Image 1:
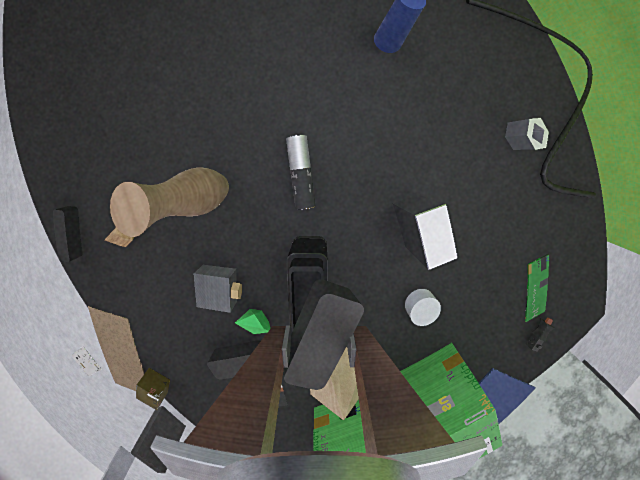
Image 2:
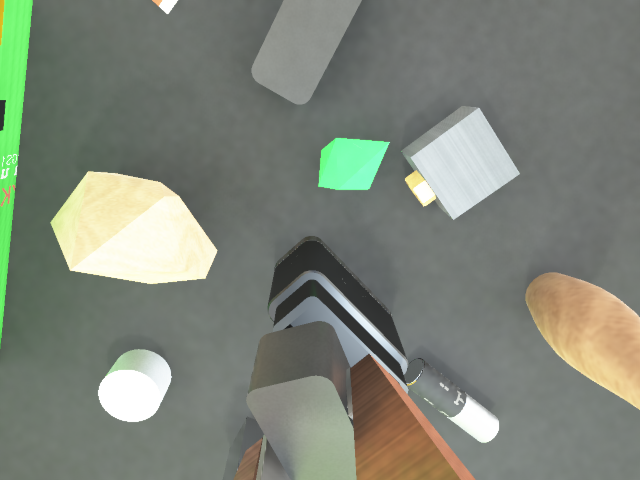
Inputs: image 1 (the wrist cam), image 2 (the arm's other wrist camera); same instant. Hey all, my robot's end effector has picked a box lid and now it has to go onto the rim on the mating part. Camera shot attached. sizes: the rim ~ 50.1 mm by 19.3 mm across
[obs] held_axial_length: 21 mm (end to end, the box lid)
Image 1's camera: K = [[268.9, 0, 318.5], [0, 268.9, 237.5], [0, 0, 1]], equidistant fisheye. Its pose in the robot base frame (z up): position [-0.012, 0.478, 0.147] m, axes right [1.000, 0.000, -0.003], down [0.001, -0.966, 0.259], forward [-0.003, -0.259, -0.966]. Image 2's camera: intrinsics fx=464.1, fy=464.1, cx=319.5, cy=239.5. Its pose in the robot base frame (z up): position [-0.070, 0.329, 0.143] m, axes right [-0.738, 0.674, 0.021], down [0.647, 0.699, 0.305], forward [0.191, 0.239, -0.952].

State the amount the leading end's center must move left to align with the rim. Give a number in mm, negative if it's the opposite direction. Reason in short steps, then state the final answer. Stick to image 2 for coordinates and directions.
Leading end at (322, 393), rim at (342, 361)
Gap along the axis ≈ 16.2 mm
Pushed straight on, it lands at (321, 363)
Its miss has a component of 21.1 px left
Scale that way ≈ 3.0 px/mm
Offset = 21.1 / 3.0 = 7.0 mm
Answer: -7.0
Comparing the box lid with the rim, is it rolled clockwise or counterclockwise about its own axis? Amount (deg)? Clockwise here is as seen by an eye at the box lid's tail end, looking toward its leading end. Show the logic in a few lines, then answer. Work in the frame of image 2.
Across its leading end, its midline runs from (288, 401) to (358, 385)
Matched to the rim, that would run from (296, 410) to (351, 375)
So it's rolled about 23° clockwise
Answer: Clockwise, 23°
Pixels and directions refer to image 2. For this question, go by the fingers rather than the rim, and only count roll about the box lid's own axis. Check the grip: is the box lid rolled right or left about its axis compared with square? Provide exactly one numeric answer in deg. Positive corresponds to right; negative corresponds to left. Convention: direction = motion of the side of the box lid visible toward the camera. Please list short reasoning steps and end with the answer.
Across its leading end, its midline runs from (288, 401) to (358, 385)
Square in the fingers, that would run from (295, 410) to (351, 375)
So it's rolled about 23° right
Answer: 23
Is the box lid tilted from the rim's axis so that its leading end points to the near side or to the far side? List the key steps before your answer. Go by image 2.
If it were straight, the box lid would be seen about 36° from end-on
It's seen about 46° from end-on
Its tail end leans 46 - 36 = 10° to the far side, so its leading end points to the near side
Answer: Near side
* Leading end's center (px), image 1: (316, 326)
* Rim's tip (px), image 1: (306, 305)
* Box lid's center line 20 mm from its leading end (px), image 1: (322, 346)
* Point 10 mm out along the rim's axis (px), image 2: (344, 379)
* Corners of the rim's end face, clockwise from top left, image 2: (269, 330), (312, 292), (411, 390), (369, 423)
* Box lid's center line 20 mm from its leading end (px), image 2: (320, 451)
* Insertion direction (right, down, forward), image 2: [-0.02, -0.31, 0.95]
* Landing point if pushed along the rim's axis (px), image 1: (316, 311)
